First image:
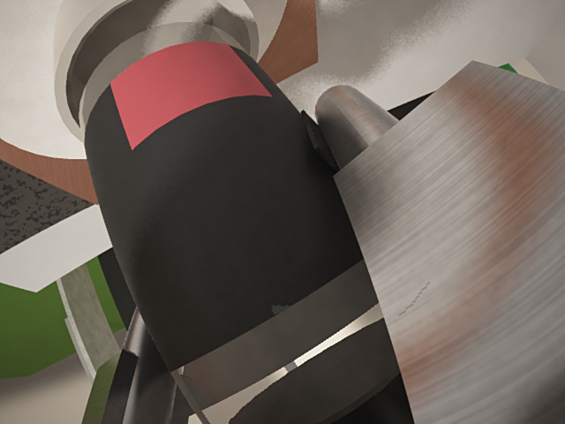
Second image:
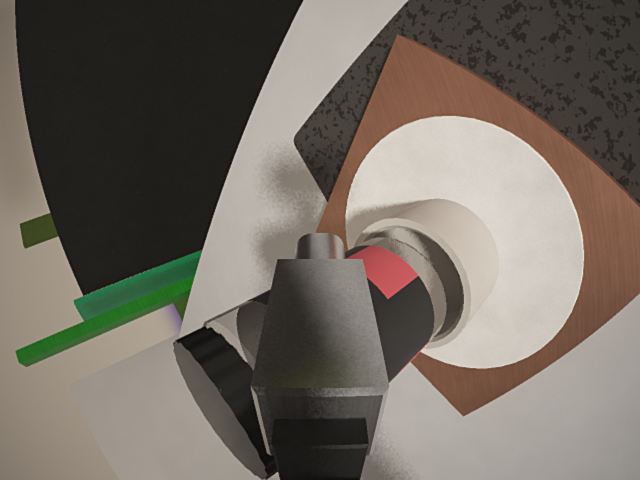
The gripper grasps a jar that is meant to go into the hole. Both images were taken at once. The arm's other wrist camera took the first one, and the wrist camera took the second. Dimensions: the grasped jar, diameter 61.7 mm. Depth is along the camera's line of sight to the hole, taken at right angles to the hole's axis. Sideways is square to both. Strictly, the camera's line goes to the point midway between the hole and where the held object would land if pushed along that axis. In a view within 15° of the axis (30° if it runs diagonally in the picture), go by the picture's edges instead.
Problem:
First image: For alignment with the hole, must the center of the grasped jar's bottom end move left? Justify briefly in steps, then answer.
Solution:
Leading end at (167,101), hole at (163,79)
Gap along the axis ≈ 10.4 mm
Pushed straight in, it lands at (158,84)
Its miss has a component of 6.6 px left
Scale that way ≈ 2.77 px/mm
Offset = 6.6 / 2.77 = 2.4 mm
So: no

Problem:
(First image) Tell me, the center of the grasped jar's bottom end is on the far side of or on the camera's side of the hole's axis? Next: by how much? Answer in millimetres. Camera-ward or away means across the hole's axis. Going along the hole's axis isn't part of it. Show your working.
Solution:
The first image: leading end at (167,101), hole at (163,79)
The second image: leading end at (395,292), hole at (404,287)
Let g be the gap along the axis, d the offset away from the first image's camera, and s the offset to the right in the first image
s ≈ -2.4 mm
In the first image it looks 7.4 mm out along the axis: 0.64 g + 0.77 d + 0.01 s = 7.4
In the second image it looks -1.2 mm across the axis (down is positive): -1.0 d + 0.06 s = -1.2
Solving: g = 10.3 mm, d = 1.1 mm
So: far side, 1.1 mm

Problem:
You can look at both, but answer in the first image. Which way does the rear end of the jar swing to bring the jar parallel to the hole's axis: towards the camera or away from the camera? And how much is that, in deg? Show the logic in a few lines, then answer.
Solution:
Leading end at (167,101)
50 mm back along its center line: (232,221)
If it were straight, that would be at (232,221)
The difference has a component of 0.0 px away from the camera
At about 1.3 px/mm, that's 0.0 / 1.3 = 0.0 mm
Its rear end leans asin(0.0 / 50) = 0° that way
So: 0°
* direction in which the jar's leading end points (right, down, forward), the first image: [-0.52, -0.80, 0.28]
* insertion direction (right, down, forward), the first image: [-0.52, -0.80, 0.28]
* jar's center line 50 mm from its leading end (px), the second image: (329,340)
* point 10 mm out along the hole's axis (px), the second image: (394,295)
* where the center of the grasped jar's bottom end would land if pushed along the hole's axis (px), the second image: (405,284)
